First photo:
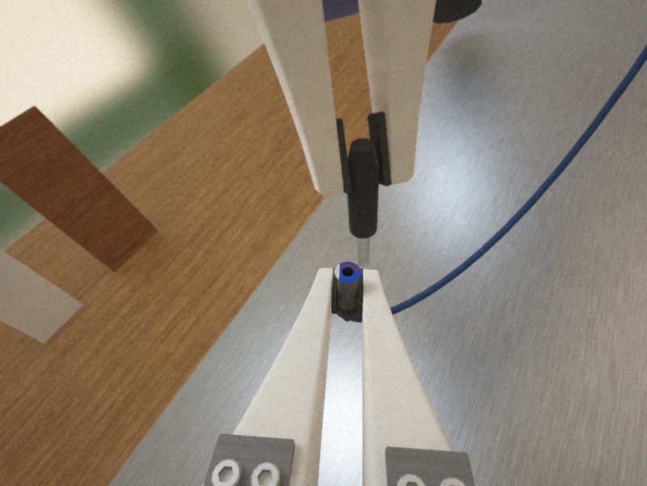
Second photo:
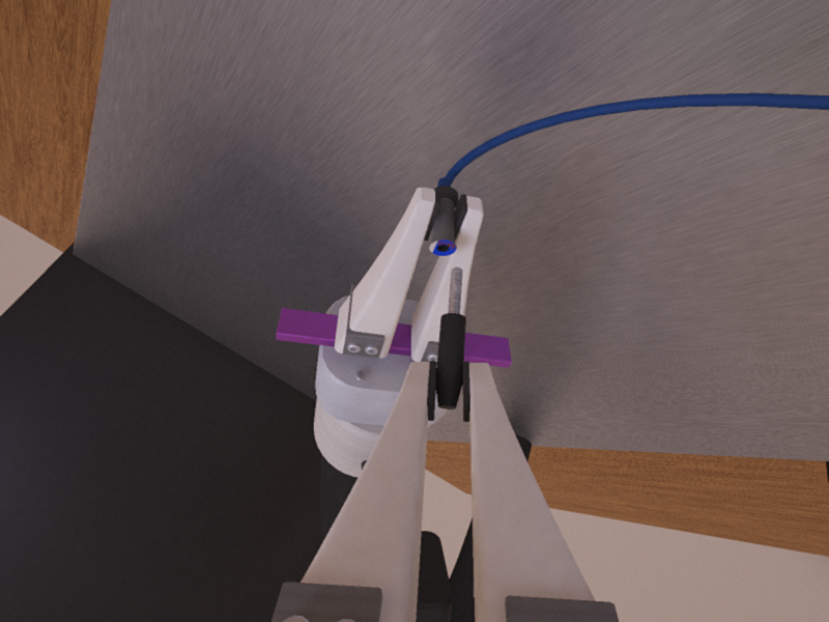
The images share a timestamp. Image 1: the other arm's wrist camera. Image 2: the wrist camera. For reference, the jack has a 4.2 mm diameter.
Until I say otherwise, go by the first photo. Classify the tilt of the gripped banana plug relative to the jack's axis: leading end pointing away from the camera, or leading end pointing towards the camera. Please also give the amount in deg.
away, 5°
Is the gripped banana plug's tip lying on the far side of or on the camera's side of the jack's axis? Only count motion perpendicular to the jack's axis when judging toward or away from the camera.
camera's side
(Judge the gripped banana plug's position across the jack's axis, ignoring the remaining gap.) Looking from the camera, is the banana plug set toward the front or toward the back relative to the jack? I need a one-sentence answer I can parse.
It is set toward the front.
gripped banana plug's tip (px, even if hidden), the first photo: [363, 263]
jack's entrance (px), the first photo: [347, 271]
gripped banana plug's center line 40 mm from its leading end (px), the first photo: [362, 168]
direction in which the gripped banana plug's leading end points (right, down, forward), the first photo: [0.10, 0.63, 0.77]
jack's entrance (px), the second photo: [443, 248]
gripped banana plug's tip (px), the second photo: [457, 269]
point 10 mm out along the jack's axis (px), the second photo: [442, 273]
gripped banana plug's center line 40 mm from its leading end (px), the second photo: [448, 384]
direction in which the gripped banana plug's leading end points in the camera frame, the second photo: [0.10, -0.92, 0.39]
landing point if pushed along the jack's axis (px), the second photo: [457, 252]
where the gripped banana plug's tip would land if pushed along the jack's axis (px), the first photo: [362, 275]
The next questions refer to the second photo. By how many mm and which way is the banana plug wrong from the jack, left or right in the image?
4.8 mm right
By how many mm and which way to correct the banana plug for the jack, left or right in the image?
4.8 mm left
